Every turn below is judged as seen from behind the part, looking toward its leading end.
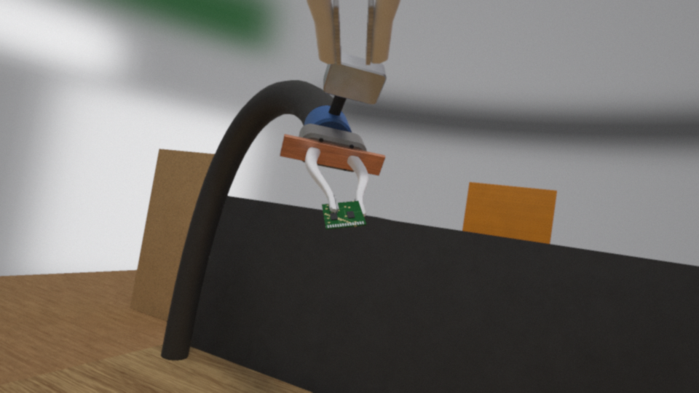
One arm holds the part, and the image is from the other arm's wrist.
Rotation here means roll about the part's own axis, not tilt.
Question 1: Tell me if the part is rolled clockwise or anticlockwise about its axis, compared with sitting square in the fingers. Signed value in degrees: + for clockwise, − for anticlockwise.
+17.7
